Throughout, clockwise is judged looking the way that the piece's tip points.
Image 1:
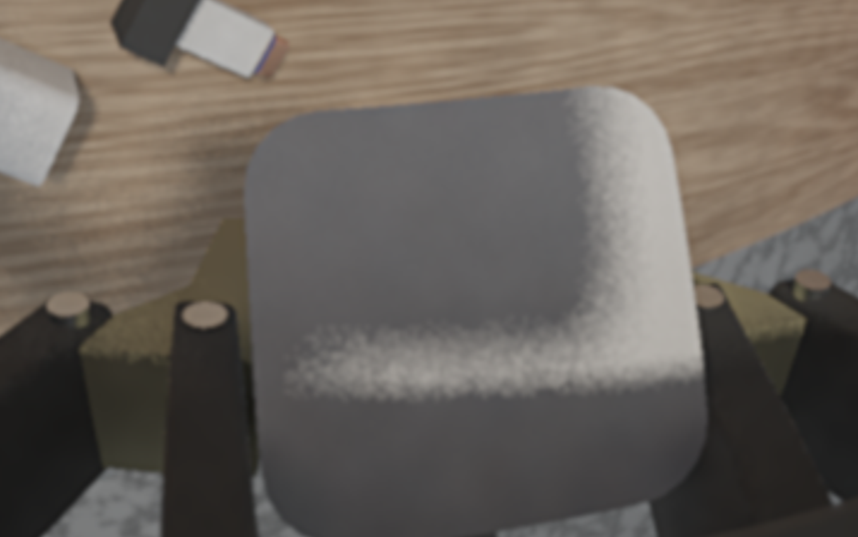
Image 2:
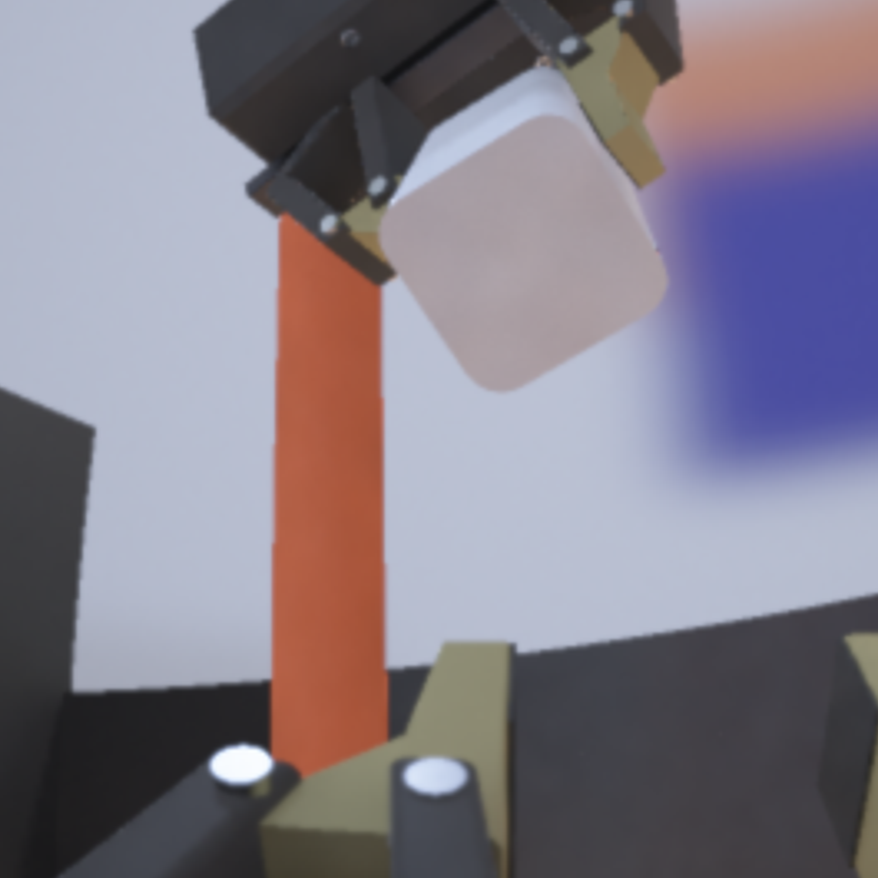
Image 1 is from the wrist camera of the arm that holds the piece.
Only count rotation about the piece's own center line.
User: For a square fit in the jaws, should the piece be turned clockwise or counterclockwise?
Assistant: Clockwise
